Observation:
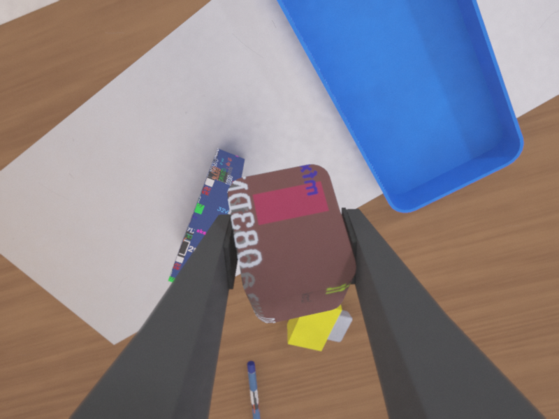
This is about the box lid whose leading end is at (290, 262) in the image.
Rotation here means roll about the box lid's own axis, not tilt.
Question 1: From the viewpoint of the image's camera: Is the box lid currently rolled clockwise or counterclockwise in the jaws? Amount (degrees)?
10° counterclockwise
